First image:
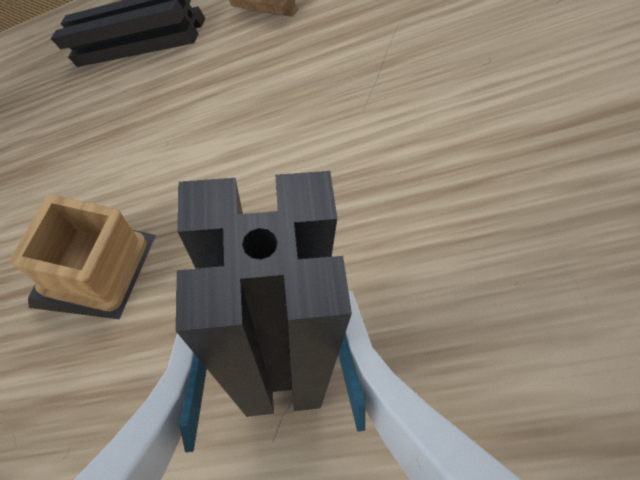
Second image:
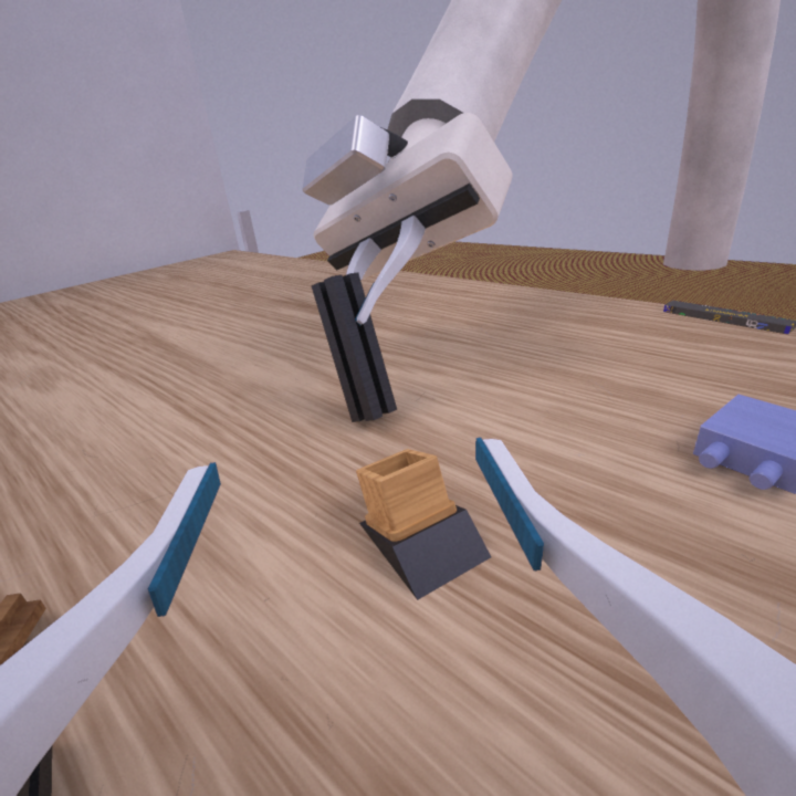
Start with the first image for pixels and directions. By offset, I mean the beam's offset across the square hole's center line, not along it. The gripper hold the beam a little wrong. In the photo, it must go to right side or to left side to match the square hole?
Left side
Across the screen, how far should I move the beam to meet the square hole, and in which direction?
72 mm to the left
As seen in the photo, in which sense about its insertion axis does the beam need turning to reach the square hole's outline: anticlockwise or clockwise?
clockwise
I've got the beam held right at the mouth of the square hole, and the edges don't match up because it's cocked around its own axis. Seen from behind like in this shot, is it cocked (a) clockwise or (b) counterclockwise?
b
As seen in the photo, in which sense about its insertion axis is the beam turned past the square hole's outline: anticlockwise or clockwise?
anticlockwise
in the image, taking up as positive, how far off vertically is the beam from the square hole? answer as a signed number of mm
-45 mm
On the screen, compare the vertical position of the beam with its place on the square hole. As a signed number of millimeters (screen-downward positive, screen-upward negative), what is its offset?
+45 mm
